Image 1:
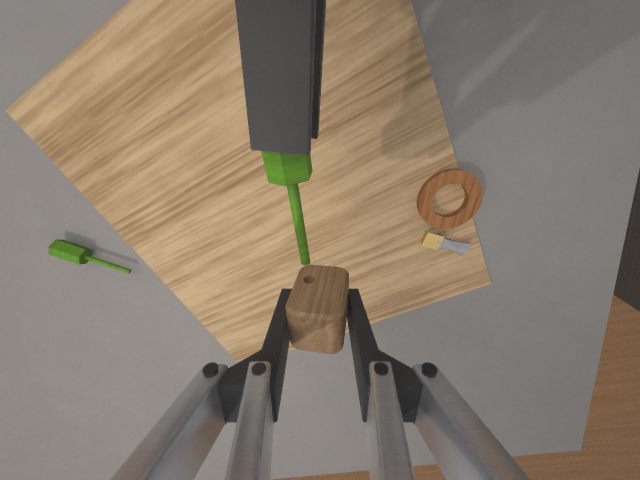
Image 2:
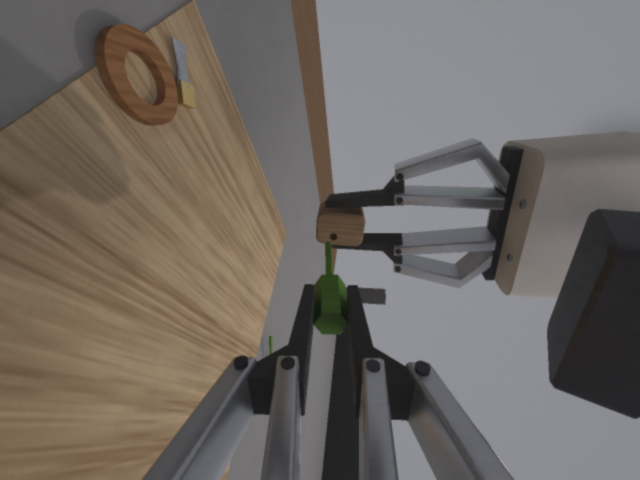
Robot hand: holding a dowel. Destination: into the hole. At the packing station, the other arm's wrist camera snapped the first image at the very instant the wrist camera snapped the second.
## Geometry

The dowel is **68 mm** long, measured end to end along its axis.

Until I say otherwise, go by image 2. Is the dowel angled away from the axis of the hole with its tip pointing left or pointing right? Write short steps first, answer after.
Tip at (328, 244)
50 mm back along its center line: (330, 296)
If it were straight, that would be at (323, 291)
The difference has a component of 7.0 px right
At about 1.92 px/mm, that's 7.0 / 1.92 = 3.6 mm
Its back end leans asin(3.6 / 50) = 4° that way, so its tip points left
Final answer: Left
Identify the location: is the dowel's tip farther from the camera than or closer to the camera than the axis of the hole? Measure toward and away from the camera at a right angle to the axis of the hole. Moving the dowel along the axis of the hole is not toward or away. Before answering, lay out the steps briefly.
Image 2: tip at (328, 244), hole at (333, 236)
Image 1: tip at (305, 262), hole at (309, 279)
Let g be the gap along the axis, d the offset away from image 2's camera, and s the offset to the right in image 2
s ≈ -3.2 mm
In image 2 it looks 5.2 mm out along the axis: 0.47 g + 0.88 d + 0.02 s = 5.2
In image 1 it looks 8.0 mm out along the axis: 0.76 g + 0.16 d - 0.63 s = 8.0
Solving: g = 7.5 mm, d = 2.0 mm
Final answer: Farther
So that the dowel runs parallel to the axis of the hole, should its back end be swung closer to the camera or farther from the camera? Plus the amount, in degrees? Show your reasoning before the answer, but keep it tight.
Tip at (328, 244)
50 mm back along its center line: (330, 296)
If it were straight, that would be at (323, 291)
The difference has a component of 4.4 px farther from the camera
At about 1.49 px/mm, that's 4.4 / 1.49 = 3.0 mm
Its back end leans asin(3.0 / 50) = 3° that way, so its tip points closer to the camera
Final answer: Closer, 3°
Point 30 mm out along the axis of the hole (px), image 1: (305, 222)
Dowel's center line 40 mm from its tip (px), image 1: (291, 179)
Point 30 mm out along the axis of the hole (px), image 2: (331, 259)
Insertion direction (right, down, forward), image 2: [0.08, -0.48, 0.88]
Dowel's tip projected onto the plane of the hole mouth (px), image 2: (328, 239)
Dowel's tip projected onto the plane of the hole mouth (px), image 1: (306, 274)
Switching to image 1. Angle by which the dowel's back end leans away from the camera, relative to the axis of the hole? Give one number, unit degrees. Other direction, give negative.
-3
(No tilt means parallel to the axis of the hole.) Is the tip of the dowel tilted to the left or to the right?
The tip is tilted to the right.
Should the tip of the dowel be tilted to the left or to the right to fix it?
The tip should be tilted to the left.
